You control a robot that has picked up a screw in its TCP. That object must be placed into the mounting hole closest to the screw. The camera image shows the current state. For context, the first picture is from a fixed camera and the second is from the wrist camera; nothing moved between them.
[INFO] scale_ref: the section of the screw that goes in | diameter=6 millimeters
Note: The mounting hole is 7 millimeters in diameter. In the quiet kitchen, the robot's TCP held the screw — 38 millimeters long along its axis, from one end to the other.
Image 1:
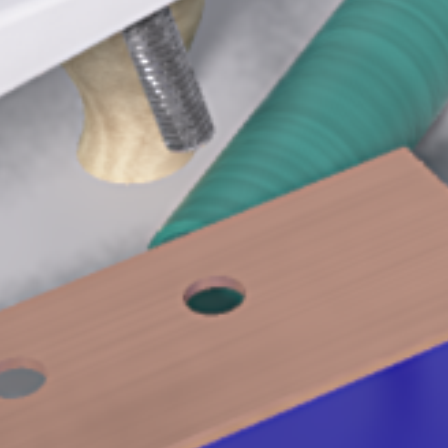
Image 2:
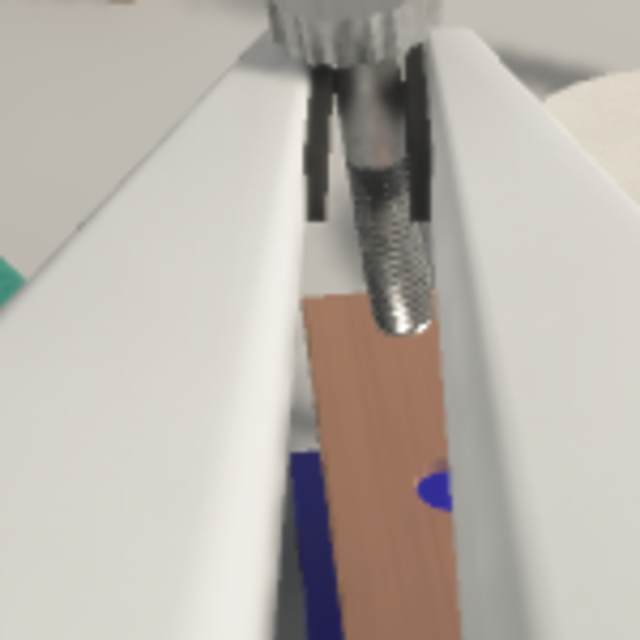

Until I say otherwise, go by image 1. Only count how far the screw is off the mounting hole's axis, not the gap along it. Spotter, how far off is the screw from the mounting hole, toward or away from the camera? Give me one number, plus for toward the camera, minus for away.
-4.7 mm
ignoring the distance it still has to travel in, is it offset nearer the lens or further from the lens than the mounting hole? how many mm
further from the lens, 4.7 mm
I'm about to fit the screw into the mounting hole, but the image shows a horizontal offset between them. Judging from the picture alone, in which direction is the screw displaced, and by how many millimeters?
Left, 0.6 mm.
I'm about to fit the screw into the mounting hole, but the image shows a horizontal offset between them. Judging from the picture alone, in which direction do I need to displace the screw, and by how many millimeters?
Right, 0.6 mm.
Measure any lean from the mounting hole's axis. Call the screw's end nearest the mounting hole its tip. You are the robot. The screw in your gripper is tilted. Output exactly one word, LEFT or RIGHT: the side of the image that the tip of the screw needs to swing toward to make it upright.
LEFT
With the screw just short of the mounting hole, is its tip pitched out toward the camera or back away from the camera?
Out toward the camera
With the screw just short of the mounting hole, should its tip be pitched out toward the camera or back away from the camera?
Back away from the camera
